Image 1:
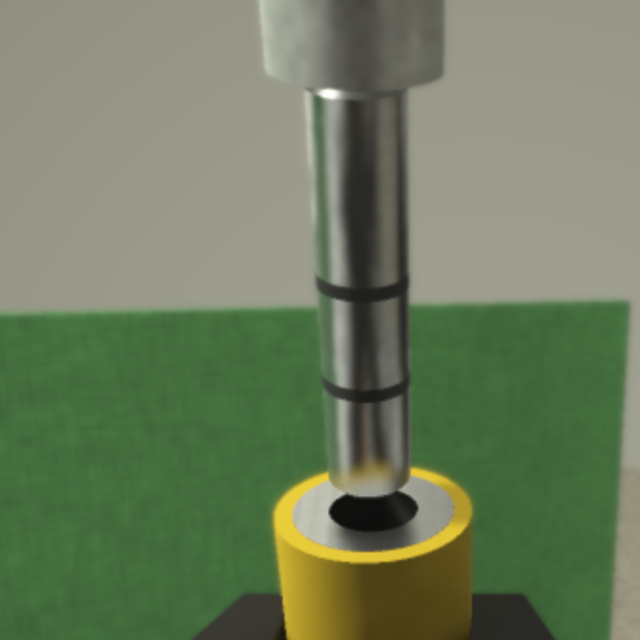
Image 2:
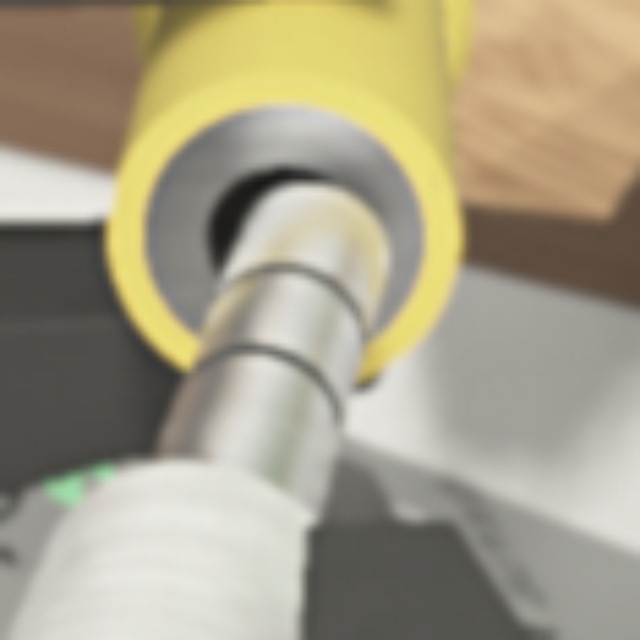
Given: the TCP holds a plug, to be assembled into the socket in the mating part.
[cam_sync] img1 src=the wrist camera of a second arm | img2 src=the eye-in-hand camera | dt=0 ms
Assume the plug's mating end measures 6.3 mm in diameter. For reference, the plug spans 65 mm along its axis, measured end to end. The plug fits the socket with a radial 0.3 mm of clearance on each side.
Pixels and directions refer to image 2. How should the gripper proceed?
Tilt the plug's back end 6° right and 2° to the near side, pivoting on its tip. Shift the plug 1.4 mm left. Then guide it straight in.
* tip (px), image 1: (370, 483)
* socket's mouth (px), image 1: (373, 509)
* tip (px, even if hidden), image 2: (317, 244)
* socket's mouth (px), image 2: (284, 238)
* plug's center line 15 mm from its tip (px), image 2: (264, 401)
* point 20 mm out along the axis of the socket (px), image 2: (266, 439)
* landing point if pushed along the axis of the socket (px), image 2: (318, 231)
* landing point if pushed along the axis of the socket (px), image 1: (371, 500)
